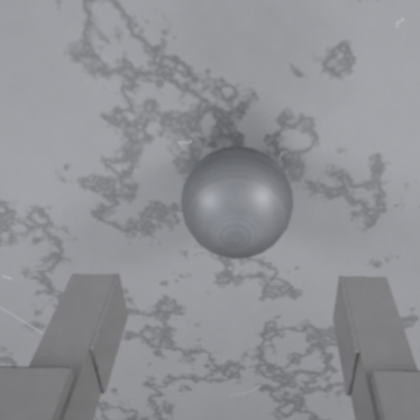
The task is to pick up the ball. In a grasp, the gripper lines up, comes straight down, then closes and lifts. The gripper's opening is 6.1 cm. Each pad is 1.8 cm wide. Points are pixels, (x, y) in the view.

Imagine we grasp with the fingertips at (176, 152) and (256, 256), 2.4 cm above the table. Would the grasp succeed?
Yes
